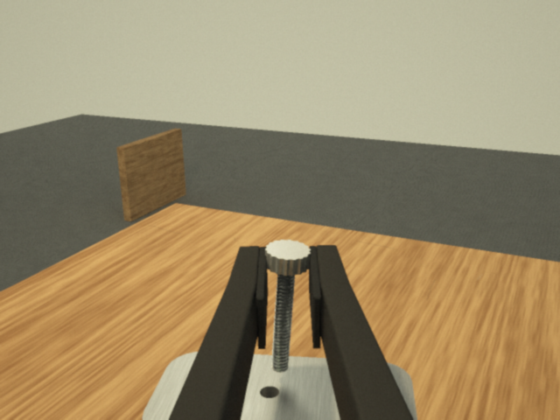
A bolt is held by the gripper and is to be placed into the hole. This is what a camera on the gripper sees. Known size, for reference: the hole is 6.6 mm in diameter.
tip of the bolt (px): (279, 367)
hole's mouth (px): (269, 392)
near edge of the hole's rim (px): (269, 398)
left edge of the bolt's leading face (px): (271, 367)
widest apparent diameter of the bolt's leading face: 17 px
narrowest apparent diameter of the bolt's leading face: 10 px
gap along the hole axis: 5.7 mm
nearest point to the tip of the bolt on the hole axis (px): (269, 377)
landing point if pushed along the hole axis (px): (280, 381)
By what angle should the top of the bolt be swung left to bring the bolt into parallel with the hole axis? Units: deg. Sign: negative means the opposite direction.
4
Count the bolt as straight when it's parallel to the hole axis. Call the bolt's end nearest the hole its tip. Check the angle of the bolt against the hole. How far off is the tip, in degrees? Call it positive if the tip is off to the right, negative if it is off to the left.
-4°
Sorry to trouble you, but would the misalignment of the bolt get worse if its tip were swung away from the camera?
Yes
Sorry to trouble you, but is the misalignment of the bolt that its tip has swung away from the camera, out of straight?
Yes
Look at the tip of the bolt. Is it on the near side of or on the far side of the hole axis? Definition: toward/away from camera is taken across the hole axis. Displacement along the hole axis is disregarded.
far side
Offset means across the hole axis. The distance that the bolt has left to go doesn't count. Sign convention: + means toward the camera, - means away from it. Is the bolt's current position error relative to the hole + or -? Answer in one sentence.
The error is -.
